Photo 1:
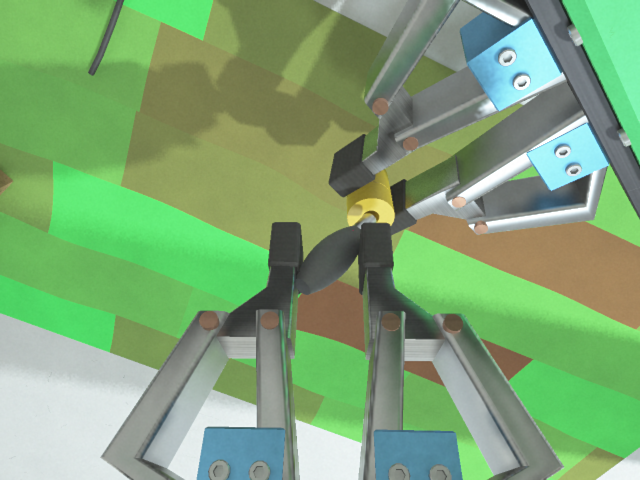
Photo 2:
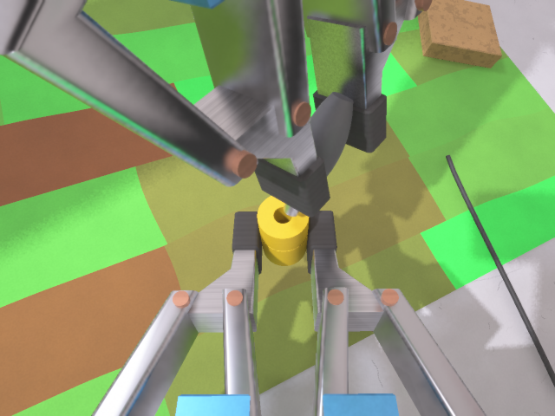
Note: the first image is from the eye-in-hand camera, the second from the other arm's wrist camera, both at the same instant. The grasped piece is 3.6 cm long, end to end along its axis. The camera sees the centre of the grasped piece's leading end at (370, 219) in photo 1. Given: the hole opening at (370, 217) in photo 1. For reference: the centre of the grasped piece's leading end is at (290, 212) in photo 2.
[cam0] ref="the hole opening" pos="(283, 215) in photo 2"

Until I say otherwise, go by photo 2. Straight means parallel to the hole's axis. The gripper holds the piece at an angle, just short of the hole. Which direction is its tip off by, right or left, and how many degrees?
Left, 22 degrees
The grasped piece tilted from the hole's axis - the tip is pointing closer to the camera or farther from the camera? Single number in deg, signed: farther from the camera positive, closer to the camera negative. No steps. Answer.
-28
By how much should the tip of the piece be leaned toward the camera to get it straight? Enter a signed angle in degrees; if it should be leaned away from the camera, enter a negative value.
-28°
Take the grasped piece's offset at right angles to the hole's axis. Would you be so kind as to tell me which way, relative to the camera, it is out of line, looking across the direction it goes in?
Toward the camera
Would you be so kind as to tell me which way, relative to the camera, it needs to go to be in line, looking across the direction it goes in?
Away from the camera
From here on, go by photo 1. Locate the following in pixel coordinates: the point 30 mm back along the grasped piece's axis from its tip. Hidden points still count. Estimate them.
(316, 273)
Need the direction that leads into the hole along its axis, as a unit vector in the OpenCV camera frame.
[0.02, -0.66, 0.75]
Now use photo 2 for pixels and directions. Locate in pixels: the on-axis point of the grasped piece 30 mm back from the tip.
(332, 120)
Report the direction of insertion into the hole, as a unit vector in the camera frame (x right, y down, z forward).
[0.04, 0.49, 0.87]
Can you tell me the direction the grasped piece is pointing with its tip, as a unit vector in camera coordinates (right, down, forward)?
[-0.34, 0.79, 0.52]
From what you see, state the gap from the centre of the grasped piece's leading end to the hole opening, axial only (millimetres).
4.2 mm
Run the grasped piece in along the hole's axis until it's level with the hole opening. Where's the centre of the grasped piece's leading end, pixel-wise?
(290, 218)
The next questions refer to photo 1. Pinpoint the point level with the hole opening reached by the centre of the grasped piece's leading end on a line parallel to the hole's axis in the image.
(369, 211)
